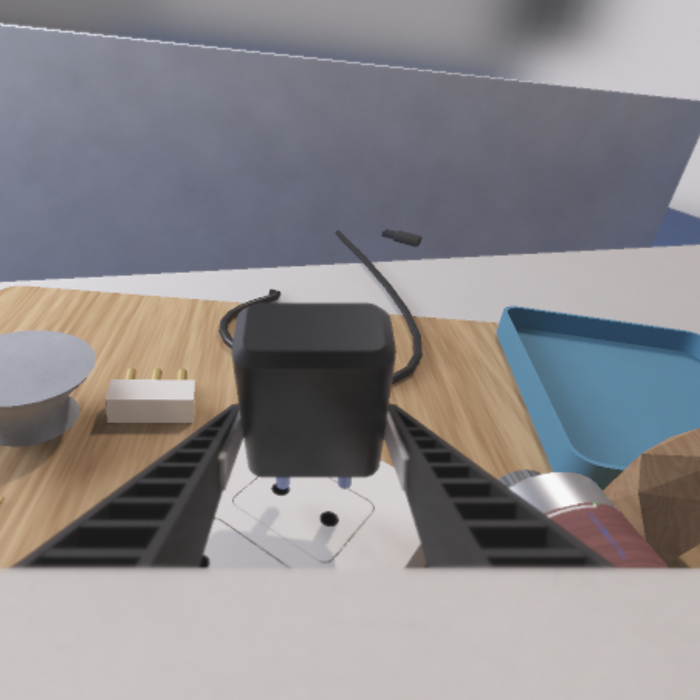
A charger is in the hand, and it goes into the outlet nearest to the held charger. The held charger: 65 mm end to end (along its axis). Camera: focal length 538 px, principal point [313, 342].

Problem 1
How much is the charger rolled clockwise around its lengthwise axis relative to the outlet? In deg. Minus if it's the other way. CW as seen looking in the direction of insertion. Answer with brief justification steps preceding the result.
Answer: Across its tip, its midline runs from [276, 483] to [351, 483]
Matched to the outlet, that would run from [284, 465] to [345, 503]
So it's rolled about 36° counterclockwise
So: -36
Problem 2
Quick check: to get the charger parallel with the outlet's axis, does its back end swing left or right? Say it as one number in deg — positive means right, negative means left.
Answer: 5
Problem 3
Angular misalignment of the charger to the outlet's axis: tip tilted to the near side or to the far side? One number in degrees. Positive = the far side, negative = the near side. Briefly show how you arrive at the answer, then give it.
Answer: Tip at [313, 483]
50 mm back along its center line: [313, 371]
If it were straight, that would be at [334, 345]
The difference has a component of 23.7 px to the near side
At about 2.03 px/mm, that's 23.7 / 2.03 = 11.7 mm
Its back end leans asin(11.7 / 50) = 14° that way, so its tip points to the far side
So: 14
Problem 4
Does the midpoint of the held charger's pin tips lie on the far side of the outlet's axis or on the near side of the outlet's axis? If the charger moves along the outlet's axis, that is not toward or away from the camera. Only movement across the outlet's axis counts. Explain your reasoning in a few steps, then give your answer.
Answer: Tip at [313, 483], outlet at [304, 503]
Gap along the axis ≈ 7.9 mm
Pushed straight in, it lands at [311, 502]
Its miss has a component of 2.5 px to the far side
Scale that way ≈ 2.38 px/mm
Offset = 2.5 / 2.38 = 1.1 mm
So: far side
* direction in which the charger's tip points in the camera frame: [0.00, 0.73, 0.68]
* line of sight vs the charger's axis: 32°
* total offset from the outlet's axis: 2.3 mm
